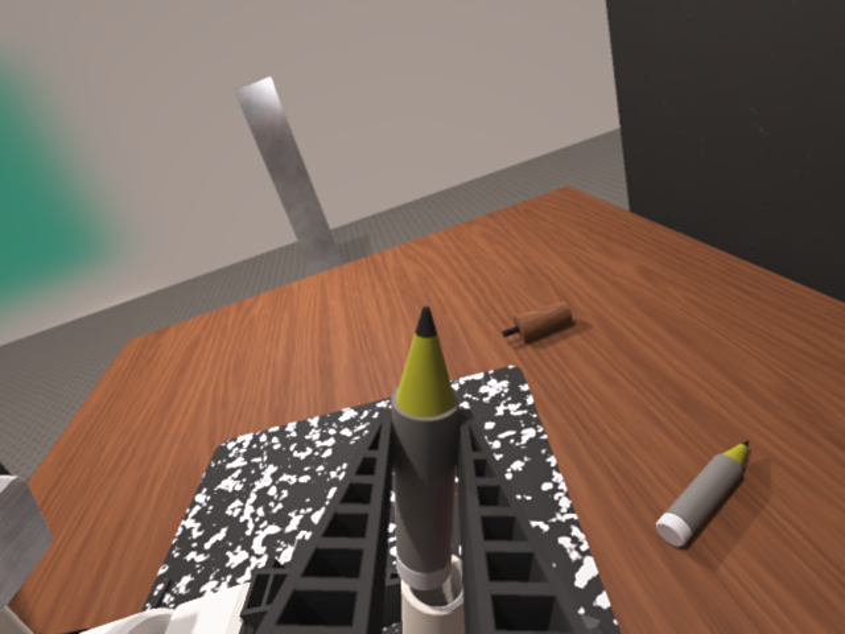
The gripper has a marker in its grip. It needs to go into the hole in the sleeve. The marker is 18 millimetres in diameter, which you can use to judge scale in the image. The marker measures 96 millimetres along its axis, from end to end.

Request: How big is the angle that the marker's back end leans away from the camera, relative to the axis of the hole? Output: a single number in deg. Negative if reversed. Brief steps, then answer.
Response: If it were straight, the marker would be seen about 35° from end-on
It's seen about 35° from end-on
Its back end leans 35 - 35 = 0°
Answer: 0

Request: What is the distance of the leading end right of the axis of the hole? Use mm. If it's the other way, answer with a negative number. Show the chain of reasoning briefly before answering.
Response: Leading end at [424, 566], hole at [436, 580]
Gap along the axis ≈ 11.9 mm
Pushed straight in, it lands at [423, 588]
Its miss has a component of 12.3 px left
Scale that way ≈ 2.92 px/mm
Offset = 12.3 / 2.92 = 4.2 mm
Answer: -4.2
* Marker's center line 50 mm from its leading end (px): [425, 453]
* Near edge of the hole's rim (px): [436, 605]
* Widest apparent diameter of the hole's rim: 54 px
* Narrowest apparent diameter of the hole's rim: 49 px
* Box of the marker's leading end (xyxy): [399, 545, 448, 589]
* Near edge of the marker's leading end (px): [423, 589]
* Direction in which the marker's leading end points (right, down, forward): [0.01, 0.87, 0.49]
